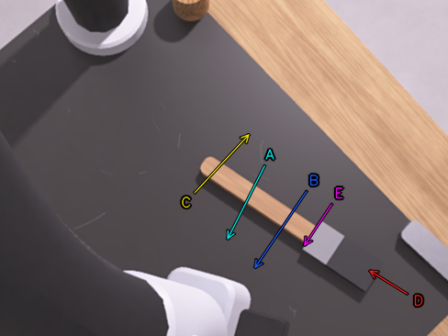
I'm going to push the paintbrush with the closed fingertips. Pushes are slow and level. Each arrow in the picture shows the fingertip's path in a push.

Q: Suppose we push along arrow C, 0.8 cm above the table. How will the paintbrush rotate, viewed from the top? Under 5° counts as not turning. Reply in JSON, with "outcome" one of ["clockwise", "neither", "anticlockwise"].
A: {"outcome": "clockwise"}
